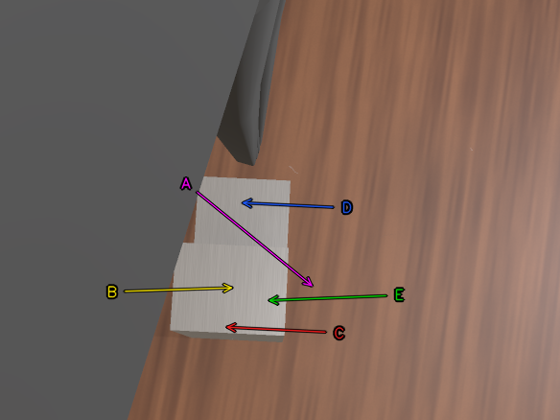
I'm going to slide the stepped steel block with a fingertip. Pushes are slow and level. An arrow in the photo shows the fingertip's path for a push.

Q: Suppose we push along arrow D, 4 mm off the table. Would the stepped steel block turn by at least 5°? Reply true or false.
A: true

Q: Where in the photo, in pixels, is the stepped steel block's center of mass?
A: (236, 281)

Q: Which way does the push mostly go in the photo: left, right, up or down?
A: left
